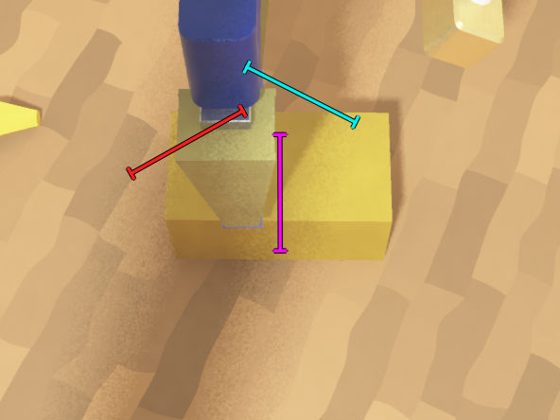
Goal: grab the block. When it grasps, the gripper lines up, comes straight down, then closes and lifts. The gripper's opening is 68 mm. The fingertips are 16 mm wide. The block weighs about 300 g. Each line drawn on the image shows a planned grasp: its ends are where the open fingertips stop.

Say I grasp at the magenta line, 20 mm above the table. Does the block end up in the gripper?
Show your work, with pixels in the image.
Open fingertips: (279, 134) and (280, 250)
Way in: clear.
The fingers overlap it by 30 mm from their tips.
Width at the pads: 60 mm
Once gripped, the pads press on it head-on.
Weight: about 300 g
Center of mass: (280, 187), 1 mm horizontally from the middle of where it's gripped
The pads can hold that.
Answer: Yes
